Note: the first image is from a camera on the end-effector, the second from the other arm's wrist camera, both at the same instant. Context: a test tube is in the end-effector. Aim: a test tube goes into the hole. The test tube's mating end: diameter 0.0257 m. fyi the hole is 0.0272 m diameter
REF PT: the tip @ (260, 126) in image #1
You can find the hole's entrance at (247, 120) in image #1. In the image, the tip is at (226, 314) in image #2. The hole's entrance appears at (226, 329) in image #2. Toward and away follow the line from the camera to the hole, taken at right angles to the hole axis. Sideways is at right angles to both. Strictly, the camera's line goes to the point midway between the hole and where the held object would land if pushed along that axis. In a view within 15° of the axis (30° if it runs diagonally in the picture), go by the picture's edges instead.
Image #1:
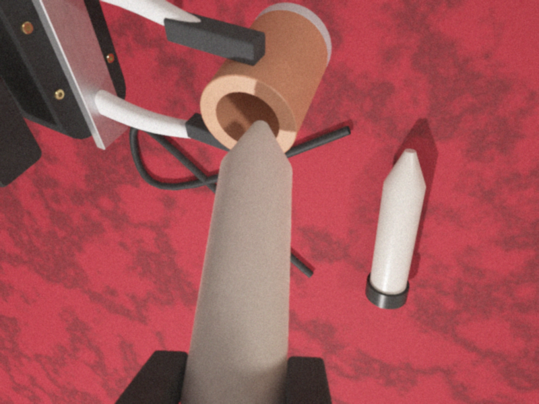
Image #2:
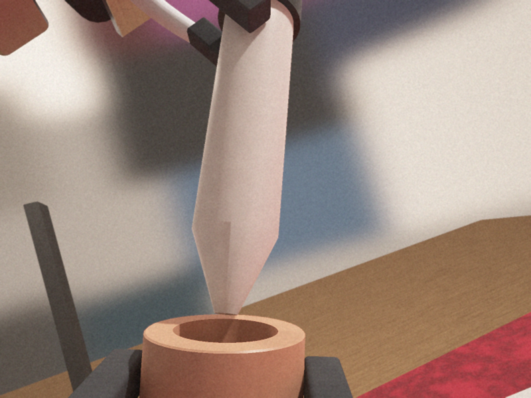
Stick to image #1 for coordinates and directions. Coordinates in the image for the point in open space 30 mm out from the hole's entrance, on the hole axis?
(217, 172)
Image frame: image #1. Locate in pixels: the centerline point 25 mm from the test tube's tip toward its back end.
(255, 175)
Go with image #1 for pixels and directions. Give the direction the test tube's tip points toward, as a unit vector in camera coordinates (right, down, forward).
[0.04, -0.80, 0.60]
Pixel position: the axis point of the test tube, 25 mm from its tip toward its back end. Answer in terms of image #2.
(235, 227)
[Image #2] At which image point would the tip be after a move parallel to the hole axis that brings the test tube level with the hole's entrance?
(225, 323)
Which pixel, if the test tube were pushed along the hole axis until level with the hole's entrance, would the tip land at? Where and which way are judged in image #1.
(262, 122)
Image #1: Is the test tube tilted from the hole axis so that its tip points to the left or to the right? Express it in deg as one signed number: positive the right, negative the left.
-15
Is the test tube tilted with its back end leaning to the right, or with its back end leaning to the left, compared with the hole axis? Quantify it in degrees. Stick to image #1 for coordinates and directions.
15° right
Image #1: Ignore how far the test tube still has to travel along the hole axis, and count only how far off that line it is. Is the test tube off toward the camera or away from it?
toward
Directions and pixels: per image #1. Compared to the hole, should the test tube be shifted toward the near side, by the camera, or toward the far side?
Toward the far side, 3 mm.
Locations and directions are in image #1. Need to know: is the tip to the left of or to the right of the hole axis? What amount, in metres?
0.006 m right
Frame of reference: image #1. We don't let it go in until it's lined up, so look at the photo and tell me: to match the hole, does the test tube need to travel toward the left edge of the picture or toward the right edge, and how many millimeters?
Toward the left edge, 6 mm
